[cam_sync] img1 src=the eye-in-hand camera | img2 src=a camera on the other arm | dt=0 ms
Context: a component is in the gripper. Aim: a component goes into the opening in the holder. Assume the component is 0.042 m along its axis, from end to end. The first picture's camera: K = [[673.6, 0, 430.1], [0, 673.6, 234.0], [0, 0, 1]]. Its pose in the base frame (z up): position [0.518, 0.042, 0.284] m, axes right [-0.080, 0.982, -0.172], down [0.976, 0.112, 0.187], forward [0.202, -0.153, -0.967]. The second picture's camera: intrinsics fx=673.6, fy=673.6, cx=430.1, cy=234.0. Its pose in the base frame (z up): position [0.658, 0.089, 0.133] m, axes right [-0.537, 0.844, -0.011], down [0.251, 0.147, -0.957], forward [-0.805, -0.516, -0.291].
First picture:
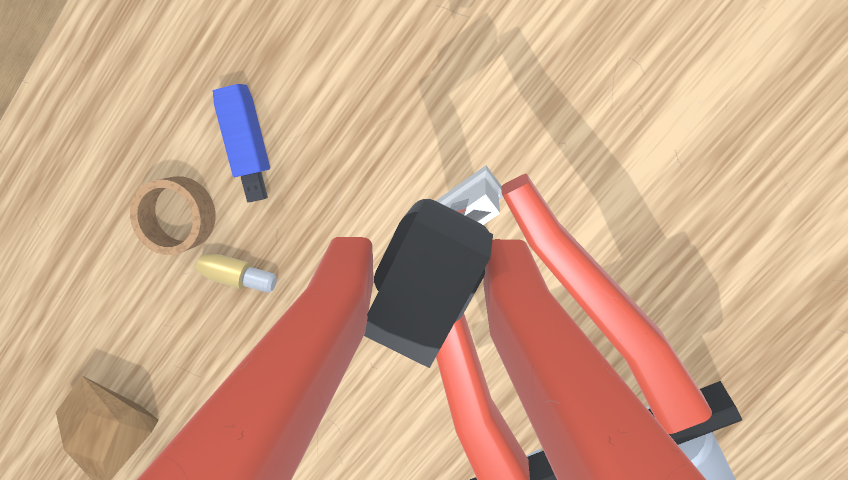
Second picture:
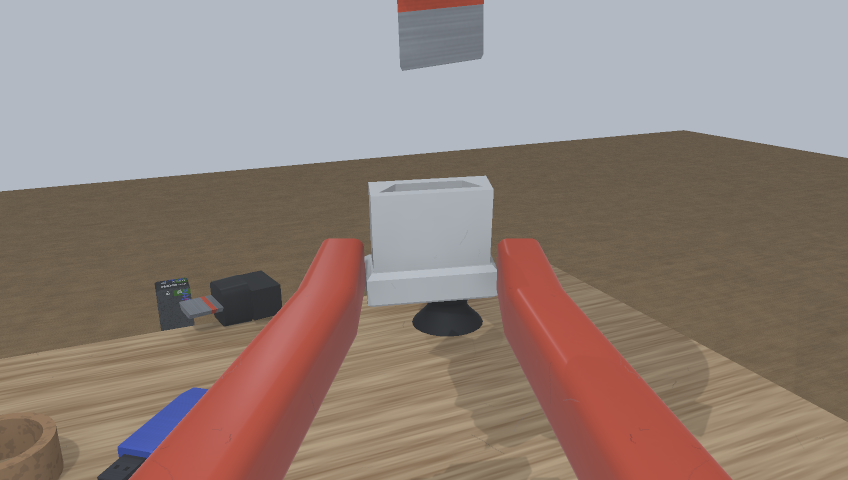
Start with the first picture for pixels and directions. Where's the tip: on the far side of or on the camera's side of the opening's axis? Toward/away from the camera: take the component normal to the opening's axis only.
Camera's side
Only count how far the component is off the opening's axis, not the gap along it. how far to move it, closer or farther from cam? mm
farther, 7.1 mm
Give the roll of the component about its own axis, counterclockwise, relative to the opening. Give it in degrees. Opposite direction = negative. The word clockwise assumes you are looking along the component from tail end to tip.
27
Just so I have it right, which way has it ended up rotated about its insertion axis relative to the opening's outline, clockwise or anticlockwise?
Anticlockwise
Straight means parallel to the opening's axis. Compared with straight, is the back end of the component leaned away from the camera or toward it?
Toward the camera
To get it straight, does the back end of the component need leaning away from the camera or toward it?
Away from the camera
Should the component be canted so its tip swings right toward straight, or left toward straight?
Left
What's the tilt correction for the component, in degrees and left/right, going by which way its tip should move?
4° left
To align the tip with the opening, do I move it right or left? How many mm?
Right, 3.1 mm
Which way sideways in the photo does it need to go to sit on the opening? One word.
right
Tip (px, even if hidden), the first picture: [446, 228]
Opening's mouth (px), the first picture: [458, 227]
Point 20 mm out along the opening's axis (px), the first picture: [455, 255]
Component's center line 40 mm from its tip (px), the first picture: [423, 292]
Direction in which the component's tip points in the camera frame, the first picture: [0.13, -0.30, 0.95]
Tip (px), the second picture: [438, 63]
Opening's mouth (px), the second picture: [430, 185]
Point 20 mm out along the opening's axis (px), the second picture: [430, 81]
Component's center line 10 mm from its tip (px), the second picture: [437, 6]
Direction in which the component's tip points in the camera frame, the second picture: [0.02, 0.91, 0.41]
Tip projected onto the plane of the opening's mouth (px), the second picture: [437, 170]
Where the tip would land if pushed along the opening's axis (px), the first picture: [449, 201]
